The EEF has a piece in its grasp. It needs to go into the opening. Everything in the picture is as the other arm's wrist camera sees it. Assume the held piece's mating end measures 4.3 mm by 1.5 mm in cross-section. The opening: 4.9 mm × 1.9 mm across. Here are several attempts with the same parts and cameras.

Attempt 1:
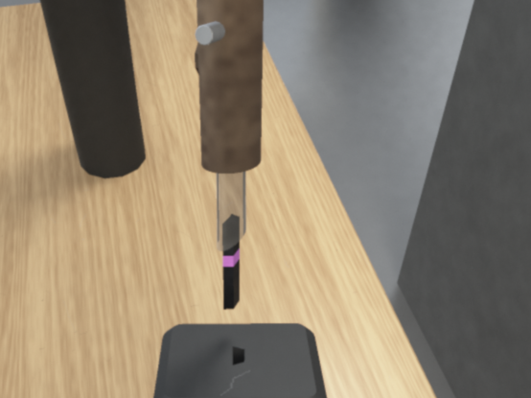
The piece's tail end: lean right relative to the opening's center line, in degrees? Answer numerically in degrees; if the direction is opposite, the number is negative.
0
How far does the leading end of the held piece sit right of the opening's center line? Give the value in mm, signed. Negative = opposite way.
-1.0
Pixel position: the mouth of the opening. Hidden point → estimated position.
[238, 355]
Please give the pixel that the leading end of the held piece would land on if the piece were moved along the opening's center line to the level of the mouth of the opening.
[232, 334]

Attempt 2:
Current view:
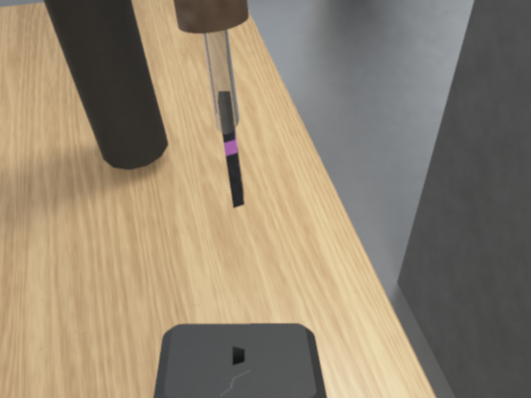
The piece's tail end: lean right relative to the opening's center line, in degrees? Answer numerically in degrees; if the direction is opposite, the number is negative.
-7
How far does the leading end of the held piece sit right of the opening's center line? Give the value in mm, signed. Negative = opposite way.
0.0
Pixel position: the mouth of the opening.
[238, 355]
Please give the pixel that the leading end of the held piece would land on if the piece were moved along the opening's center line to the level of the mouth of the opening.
[238, 354]

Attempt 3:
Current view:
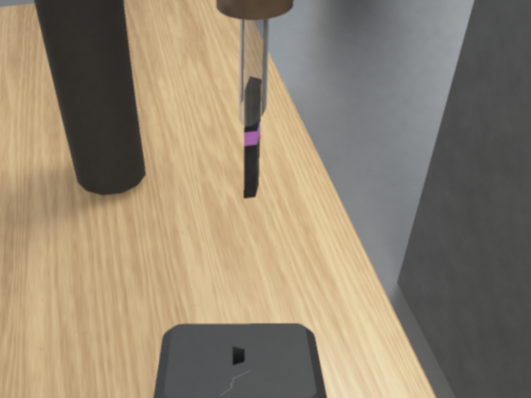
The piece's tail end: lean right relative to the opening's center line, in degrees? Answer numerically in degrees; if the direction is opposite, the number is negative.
0
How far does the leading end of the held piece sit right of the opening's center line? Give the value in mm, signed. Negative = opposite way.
1.7
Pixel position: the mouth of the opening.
[238, 355]
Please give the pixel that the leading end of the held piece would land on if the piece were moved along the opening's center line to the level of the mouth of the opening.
[249, 364]

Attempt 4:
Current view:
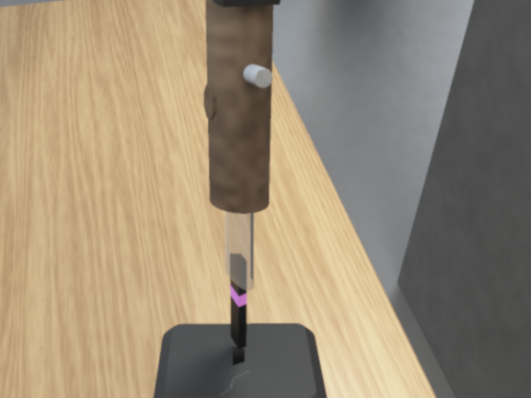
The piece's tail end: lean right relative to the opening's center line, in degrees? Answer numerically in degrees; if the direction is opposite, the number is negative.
0
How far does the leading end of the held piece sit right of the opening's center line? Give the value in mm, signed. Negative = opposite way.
0.1
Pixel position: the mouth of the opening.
[238, 355]
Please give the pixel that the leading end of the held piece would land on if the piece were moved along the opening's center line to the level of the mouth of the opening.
[239, 349]

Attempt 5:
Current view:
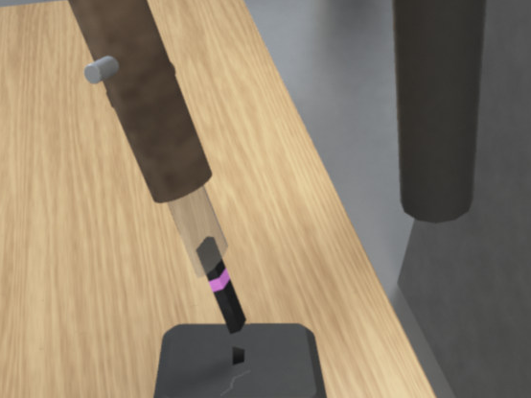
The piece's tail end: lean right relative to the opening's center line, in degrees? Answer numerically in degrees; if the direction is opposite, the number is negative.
-19
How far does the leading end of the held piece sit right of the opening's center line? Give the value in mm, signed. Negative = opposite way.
0.1
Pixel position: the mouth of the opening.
[238, 355]
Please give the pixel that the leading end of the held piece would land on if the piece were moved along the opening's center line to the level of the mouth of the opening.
[239, 355]

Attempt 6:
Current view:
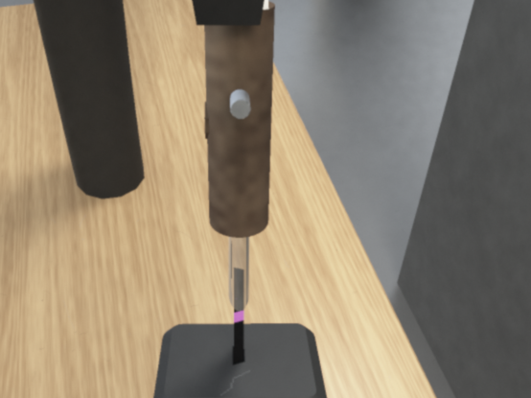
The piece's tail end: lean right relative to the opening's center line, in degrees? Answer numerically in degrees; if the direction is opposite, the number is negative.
0
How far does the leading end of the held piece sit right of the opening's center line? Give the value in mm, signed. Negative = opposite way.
0.0
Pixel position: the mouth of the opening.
[238, 355]
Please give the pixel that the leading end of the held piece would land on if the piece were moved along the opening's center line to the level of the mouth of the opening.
[238, 355]

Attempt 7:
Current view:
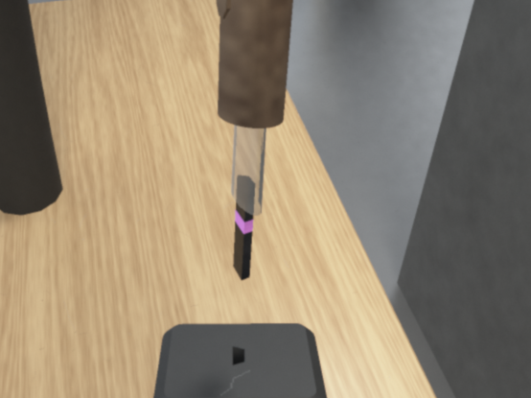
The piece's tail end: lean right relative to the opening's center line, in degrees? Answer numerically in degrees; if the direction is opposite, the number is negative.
2
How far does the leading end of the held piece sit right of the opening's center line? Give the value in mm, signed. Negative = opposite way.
0.5
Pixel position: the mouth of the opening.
[238, 355]
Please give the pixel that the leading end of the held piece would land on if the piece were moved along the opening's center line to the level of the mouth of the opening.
[241, 351]

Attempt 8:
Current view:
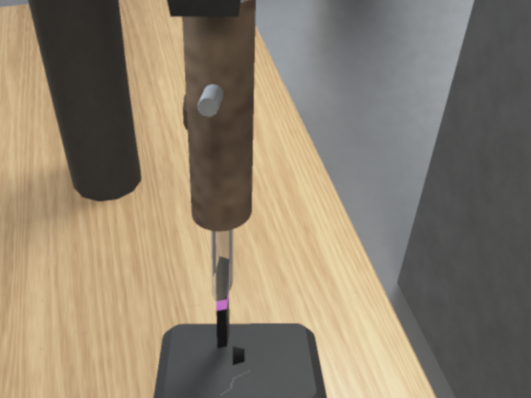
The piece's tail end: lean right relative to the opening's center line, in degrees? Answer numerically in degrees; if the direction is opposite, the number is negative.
0
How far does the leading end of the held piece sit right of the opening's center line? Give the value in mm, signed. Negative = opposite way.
-2.4
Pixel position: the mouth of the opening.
[238, 355]
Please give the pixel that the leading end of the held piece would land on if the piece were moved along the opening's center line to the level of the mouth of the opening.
[223, 349]
